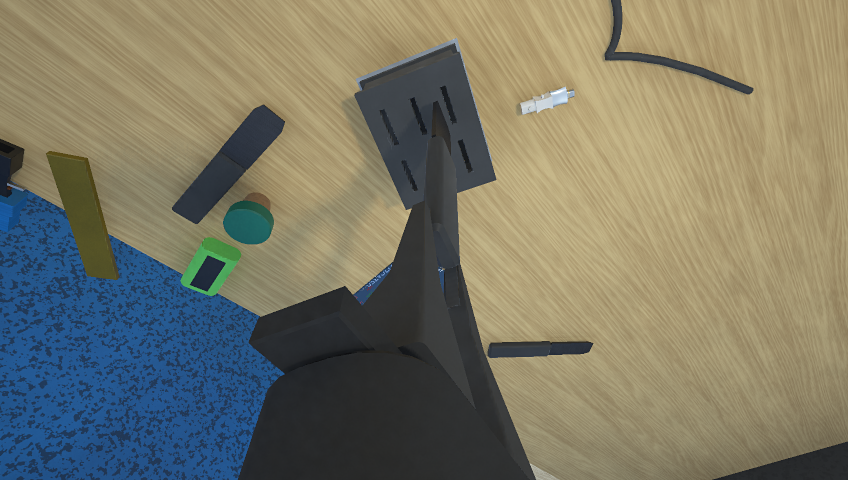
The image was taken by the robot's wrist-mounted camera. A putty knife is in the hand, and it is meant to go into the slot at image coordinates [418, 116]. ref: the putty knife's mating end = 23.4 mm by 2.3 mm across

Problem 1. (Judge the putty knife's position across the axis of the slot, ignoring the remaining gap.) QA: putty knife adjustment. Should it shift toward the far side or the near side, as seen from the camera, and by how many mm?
Far side, 2 mm
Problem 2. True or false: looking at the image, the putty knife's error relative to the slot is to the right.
True
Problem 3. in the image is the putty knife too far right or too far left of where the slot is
too far right
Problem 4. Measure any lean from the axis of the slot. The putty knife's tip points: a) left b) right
b
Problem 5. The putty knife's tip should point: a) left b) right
a
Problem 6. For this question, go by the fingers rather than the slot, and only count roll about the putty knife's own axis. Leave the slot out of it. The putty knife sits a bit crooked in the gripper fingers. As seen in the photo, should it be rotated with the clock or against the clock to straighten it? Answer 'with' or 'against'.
against
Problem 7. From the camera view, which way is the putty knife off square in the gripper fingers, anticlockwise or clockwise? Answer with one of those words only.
clockwise
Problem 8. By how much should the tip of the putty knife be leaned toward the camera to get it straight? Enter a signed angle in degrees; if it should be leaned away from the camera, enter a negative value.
-5°
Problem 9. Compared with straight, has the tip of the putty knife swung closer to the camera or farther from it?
closer
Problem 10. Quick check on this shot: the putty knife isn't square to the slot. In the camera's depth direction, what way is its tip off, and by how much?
Toward the camera, 5°
